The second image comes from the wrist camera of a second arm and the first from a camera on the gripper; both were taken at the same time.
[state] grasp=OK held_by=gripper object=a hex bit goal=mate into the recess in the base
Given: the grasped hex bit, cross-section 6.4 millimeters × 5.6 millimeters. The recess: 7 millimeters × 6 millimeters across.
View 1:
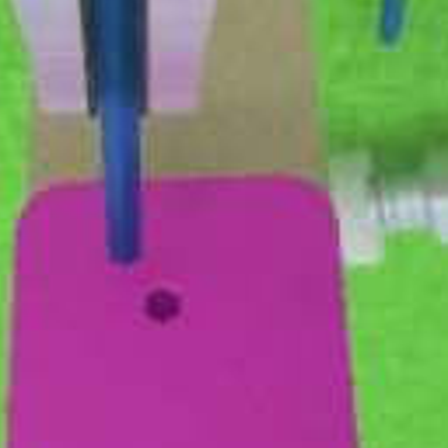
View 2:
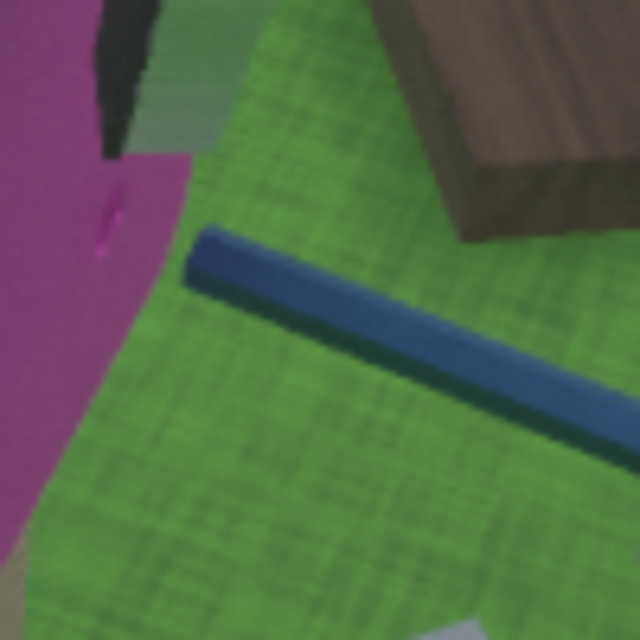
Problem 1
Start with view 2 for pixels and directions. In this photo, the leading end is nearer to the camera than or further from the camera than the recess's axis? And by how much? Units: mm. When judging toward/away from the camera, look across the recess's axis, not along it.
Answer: Further, 9.4 mm

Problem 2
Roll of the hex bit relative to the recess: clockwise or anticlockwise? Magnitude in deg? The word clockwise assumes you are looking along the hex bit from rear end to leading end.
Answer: Anticlockwise, 3.1°

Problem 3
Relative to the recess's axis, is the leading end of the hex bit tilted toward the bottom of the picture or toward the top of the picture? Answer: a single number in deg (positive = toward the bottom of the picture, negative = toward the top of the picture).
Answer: -4.7

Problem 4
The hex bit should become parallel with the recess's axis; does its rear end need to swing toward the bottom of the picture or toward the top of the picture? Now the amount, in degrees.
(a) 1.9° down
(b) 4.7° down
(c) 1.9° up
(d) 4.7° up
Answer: d
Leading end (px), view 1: x=124, y=251
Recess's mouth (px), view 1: x=162, y=302
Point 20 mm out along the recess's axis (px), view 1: x=157, y=258
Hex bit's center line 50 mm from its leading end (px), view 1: x=118, y=86
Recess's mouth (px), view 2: x=111, y=218
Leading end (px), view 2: x=193, y=254
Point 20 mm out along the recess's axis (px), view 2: x=324, y=285
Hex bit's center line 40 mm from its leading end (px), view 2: x=597, y=421
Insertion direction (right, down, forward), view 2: [-0.91, -0.30, 0.30]
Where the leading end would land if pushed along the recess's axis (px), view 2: x=129, y=233
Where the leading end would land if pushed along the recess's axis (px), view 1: x=126, y=265
